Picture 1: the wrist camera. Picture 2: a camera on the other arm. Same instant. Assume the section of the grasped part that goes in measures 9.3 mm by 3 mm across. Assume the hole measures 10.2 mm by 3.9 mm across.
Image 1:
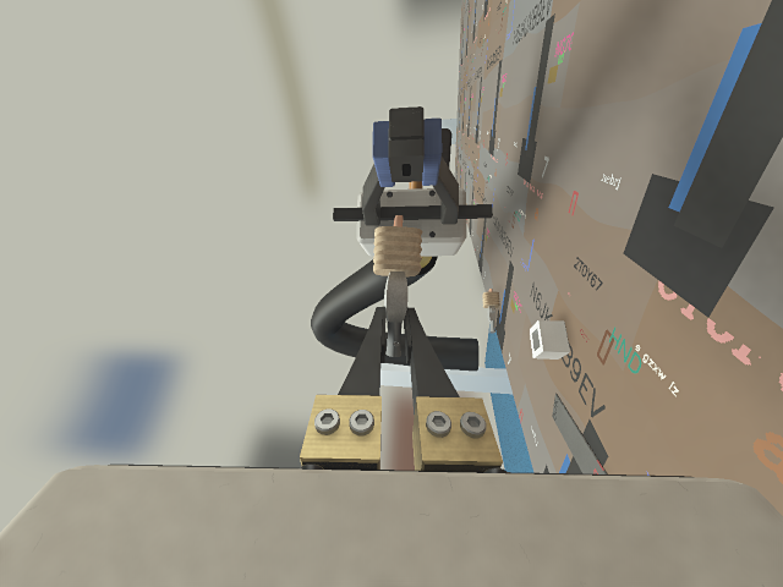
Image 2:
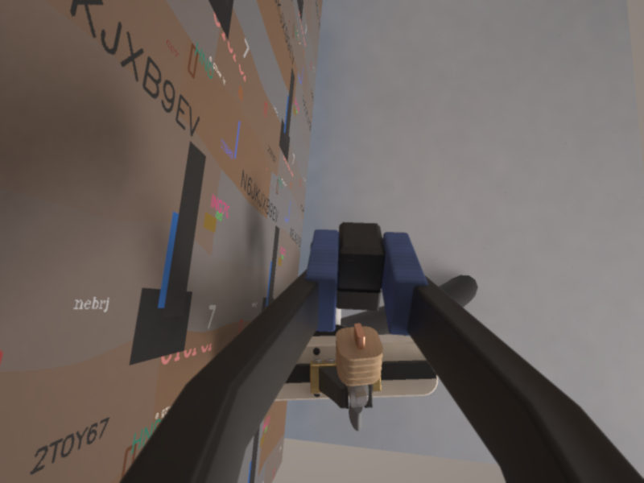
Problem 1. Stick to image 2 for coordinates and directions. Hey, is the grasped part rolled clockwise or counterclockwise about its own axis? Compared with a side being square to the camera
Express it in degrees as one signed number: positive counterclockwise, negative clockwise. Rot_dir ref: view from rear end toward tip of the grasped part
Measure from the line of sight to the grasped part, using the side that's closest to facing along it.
-14
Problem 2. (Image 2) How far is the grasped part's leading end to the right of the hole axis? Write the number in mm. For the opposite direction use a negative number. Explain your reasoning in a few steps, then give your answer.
Tip at (359, 330), hole at (356, 291)
Gap along the axis ≈ 26.0 mm
Pushed straight in, it lands at (363, 280)
Its miss has a component of 6.2 px right
Scale that way ≈ 2.64 px/mm
Offset = 6.2 / 2.64 = 2.3 mm
Answer: 2.3
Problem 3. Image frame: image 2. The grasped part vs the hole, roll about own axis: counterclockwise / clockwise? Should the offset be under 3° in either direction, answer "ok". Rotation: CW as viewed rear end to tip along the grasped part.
Clockwise
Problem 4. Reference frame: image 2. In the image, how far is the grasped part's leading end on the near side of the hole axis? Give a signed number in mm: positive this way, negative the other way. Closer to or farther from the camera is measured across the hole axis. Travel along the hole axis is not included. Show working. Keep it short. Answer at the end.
Tip at (359, 330), hole at (356, 291)
Gap along the axis ≈ 26.0 mm
Pushed straight in, it lands at (363, 280)
Its miss has a component of 11.6 px to the far side
Scale that way ≈ 1.54 px/mm
Offset = 11.6 / 1.54 = 7.5 mm
Answer: -7.5
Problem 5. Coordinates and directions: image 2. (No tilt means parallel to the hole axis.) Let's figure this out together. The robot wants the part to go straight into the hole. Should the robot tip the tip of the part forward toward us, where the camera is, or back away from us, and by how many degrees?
Forward toward us, 2 degrees.
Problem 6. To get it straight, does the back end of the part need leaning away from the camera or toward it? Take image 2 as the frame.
Away from the camera
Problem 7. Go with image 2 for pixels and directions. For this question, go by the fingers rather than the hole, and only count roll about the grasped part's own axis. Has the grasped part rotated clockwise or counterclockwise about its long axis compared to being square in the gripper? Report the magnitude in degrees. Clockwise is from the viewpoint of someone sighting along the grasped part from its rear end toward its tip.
4° clockwise
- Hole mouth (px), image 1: (406, 170)
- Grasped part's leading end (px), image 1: (398, 218)
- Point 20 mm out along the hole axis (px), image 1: (406, 212)
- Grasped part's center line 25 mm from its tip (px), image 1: (396, 278)
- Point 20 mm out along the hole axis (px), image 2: (353, 331)
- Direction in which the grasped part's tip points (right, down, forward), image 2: [-0.01, -0.90, -0.44]
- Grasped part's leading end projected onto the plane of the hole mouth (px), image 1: (399, 161)
